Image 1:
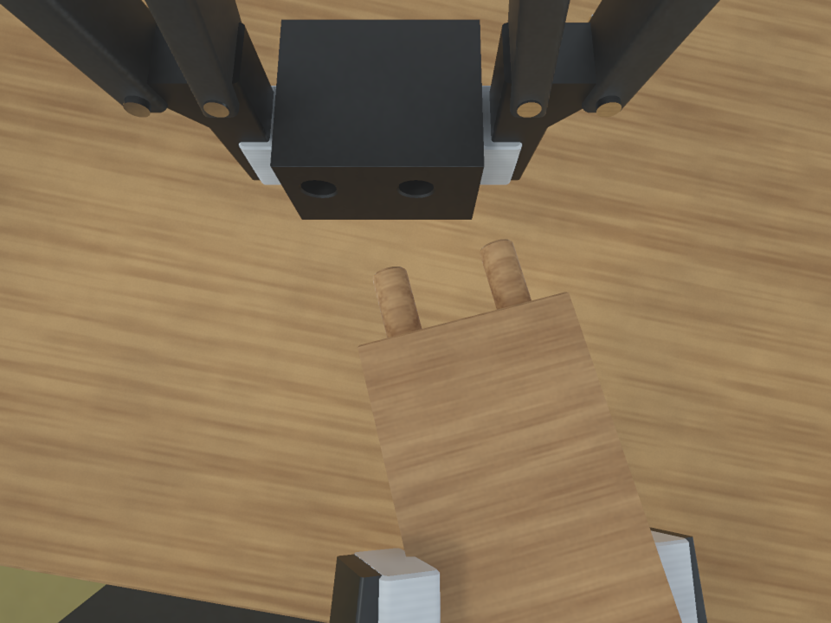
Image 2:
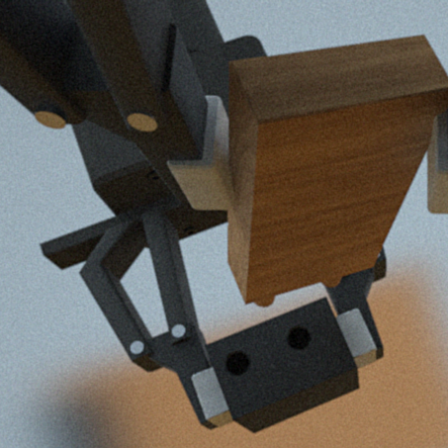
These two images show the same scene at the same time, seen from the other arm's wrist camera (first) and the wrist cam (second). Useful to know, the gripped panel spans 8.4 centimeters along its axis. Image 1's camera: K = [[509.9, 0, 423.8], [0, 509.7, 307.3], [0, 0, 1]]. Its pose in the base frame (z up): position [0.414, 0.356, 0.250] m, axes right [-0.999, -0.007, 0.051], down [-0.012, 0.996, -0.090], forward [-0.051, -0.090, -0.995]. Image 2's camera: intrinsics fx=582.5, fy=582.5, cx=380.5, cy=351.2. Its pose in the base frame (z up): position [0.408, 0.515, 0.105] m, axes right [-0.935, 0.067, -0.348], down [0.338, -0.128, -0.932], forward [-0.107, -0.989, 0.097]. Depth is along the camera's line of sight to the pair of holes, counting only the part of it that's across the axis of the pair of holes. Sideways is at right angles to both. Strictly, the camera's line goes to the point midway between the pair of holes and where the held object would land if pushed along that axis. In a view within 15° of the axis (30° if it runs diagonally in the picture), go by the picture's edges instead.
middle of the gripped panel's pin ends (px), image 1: x=442, y=258
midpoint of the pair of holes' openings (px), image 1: x=367, y=189
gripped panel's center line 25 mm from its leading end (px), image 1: x=476, y=380
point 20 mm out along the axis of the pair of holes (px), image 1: x=365, y=274
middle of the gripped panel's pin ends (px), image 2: x=297, y=287
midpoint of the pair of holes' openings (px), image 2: x=268, y=350
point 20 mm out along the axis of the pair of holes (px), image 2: x=257, y=333
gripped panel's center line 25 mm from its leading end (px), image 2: x=307, y=245
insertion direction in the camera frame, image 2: [-0.02, 0.26, 0.97]
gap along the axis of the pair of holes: 19.5 mm
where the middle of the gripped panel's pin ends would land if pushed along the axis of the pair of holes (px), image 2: x=303, y=308
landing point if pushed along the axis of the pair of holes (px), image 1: x=441, y=169

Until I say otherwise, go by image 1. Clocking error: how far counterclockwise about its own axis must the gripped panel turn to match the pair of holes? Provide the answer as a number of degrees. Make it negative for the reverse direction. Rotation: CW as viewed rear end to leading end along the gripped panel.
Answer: -1

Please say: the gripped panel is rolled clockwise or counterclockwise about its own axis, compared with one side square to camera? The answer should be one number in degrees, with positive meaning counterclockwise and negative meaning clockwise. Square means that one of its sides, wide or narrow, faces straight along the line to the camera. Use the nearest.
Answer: -6

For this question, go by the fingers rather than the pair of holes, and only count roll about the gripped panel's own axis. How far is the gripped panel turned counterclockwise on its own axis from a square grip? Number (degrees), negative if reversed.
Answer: 26

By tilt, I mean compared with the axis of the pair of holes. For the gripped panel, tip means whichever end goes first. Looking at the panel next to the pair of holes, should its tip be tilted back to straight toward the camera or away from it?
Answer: Its tip should be tilted back toward the camera.

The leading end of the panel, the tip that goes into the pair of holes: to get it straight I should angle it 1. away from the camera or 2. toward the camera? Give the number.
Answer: 2

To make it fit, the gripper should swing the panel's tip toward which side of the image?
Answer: Right

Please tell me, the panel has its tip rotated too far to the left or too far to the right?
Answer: Too far to the left.

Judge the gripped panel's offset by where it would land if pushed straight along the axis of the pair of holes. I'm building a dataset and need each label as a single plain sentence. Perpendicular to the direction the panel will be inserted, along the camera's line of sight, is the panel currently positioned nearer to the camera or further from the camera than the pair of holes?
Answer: It is positioned nearer to the camera.

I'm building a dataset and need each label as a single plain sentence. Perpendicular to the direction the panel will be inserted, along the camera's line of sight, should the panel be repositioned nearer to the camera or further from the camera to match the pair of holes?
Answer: It should be repositioned further from the camera.
